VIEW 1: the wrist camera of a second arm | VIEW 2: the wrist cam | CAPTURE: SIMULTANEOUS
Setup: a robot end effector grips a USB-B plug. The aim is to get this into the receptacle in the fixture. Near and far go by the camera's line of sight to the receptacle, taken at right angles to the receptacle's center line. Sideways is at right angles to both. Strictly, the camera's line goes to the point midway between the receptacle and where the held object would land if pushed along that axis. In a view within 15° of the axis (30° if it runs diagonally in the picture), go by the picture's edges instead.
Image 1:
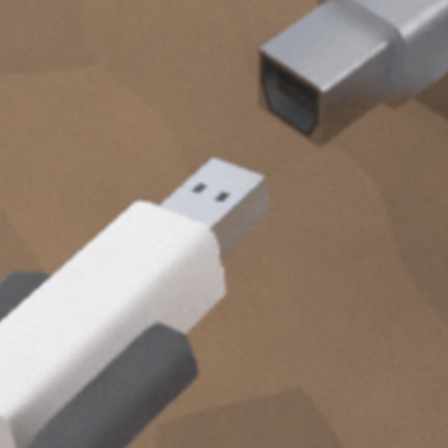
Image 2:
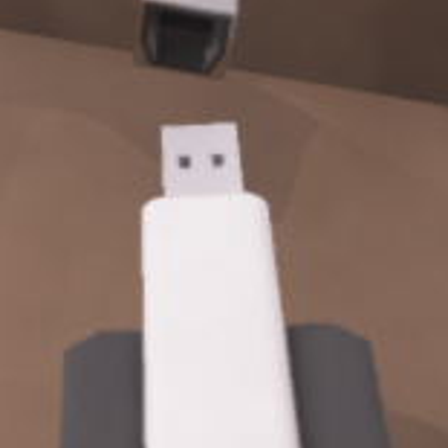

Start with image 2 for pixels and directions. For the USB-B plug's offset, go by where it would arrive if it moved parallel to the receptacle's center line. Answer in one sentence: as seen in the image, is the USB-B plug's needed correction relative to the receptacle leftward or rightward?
Its needed correction is leftward.
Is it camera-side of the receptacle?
No.
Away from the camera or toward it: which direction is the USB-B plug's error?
Away from the camera.
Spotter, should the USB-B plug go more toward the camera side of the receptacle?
Yes
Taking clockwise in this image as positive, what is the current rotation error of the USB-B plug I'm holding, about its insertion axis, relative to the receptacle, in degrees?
-12°
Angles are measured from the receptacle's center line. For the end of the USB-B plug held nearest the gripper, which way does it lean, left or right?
right
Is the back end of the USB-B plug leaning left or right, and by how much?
Right, 7°
